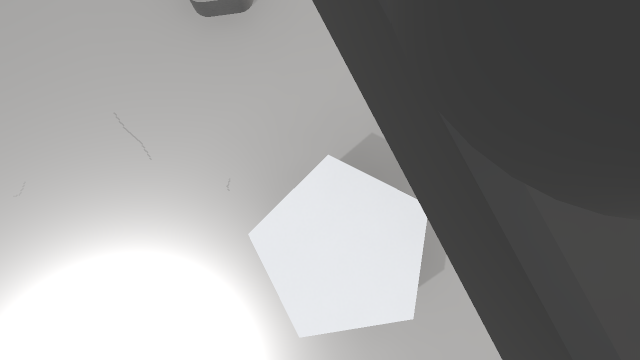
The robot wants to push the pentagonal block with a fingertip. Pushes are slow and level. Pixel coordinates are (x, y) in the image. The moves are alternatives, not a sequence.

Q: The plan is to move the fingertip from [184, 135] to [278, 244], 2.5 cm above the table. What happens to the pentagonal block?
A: It slides, and turns counterclockwise by about 20° (seen from above).

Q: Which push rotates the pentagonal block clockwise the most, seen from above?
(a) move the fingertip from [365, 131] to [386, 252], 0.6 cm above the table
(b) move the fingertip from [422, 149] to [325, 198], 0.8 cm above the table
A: (a)

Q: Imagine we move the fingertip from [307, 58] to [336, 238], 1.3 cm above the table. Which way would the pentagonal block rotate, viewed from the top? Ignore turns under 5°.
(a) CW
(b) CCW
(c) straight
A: c

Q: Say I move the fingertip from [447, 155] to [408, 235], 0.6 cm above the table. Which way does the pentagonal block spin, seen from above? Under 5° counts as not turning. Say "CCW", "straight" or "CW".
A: CW

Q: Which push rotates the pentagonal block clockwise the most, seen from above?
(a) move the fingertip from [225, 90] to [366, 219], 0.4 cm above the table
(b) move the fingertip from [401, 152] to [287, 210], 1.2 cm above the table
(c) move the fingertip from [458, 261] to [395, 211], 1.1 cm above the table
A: (a)

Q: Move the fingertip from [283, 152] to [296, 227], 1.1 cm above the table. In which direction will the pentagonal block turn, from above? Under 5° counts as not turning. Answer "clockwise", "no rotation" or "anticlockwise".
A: anticlockwise
